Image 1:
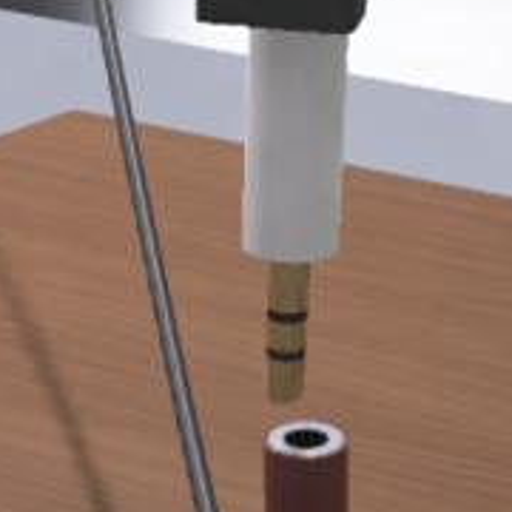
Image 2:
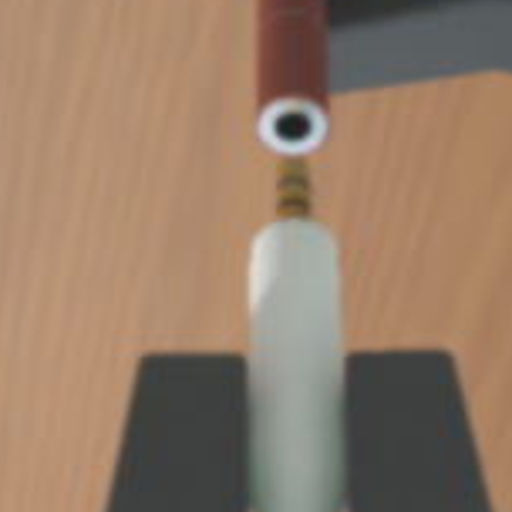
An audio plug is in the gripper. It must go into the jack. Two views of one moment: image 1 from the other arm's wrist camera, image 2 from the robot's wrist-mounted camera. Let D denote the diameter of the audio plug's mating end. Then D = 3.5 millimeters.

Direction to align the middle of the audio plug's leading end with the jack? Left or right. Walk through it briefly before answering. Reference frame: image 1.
Leading end at [283, 397], jack at [305, 439]
Gap along the axis ≈ 3.9 mm
Pushed straight in, it lands at [284, 437]
Its miss has a component of 21.4 px left
Scale that way ≈ 11.19 px/mm
Offset = 21.4 / 11.19 = 1.9 mm
So: Right
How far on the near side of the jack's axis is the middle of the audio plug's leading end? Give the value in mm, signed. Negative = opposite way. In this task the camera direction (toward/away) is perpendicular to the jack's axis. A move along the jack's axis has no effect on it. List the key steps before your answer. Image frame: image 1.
Image 1: leading end at [283, 397], jack at [305, 439]
Image 2: leading end at [293, 165], jack at [292, 126]
Let g be the gap along the axis, d the offset away from image 1's camera, and s the offset to the right in image 1
s ≈ -1.9 mm
In image 1 it looks 3.7 mm out along the axis: 0.89 g + 0.45 d = 3.7
In image 2 it looks 0.0 mm across the axis (right is positive): -0.99 d - 0.16 s = 0.0
Solving: g = 4.0 mm, d = 0.3 mm
So: -0.3
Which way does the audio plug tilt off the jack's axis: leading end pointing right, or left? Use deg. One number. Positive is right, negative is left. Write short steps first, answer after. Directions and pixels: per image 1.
Leading end at [283, 397]
20 mm back along its center line: [293, 175]
If it were straight, that would be at [280, 174]
The difference has a component of 12.0 px right
At about 12.3 px/mm, that's 12.0 / 12.3 = 1.0 mm
Its back end leans asin(1.0 / 20) = 3° that way, so its leading end points left
So: -3
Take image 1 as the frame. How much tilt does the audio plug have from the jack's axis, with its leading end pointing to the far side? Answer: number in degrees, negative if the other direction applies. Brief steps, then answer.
If it were straight, the audio plug would be seen about 65° from end-on
It's seen about 64° from end-on
Its back end leans 65 - 64 = 1° to the near side, so its leading end points to the far side
So: 1
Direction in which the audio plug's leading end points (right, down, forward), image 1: [-0.04, 0.87, 0.49]
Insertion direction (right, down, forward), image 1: [0.00, 0.88, 0.48]
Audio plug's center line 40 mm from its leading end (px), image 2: [297, 453]
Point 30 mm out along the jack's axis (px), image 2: [296, 333]
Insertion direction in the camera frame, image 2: [0.00, -0.63, 0.78]
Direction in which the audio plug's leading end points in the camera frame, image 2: [0.00, -0.59, 0.81]
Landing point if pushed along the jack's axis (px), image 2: [292, 141]
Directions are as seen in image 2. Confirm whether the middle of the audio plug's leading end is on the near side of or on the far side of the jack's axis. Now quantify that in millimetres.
Far side, 1.9 mm
